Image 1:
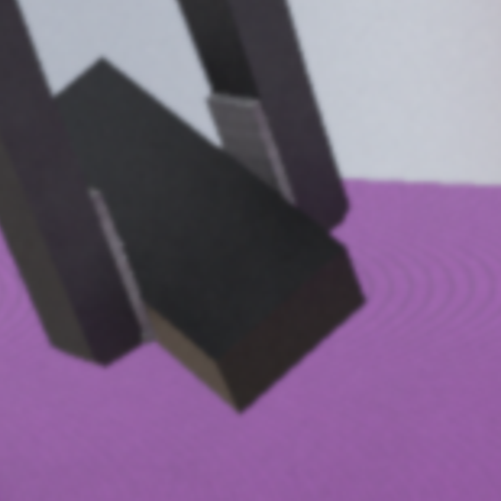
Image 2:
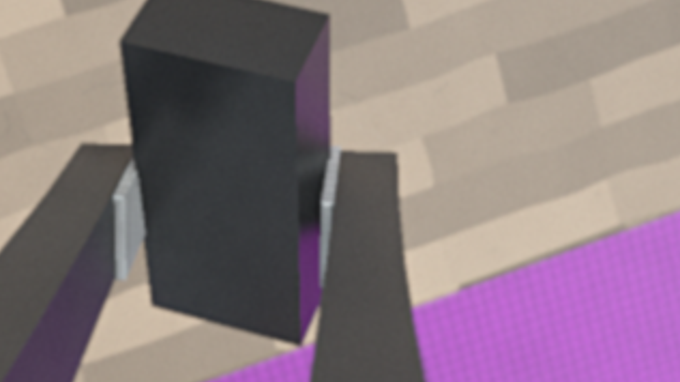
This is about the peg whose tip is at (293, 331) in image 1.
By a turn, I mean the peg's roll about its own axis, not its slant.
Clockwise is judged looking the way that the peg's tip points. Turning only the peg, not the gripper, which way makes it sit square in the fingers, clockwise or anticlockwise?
anticlockwise
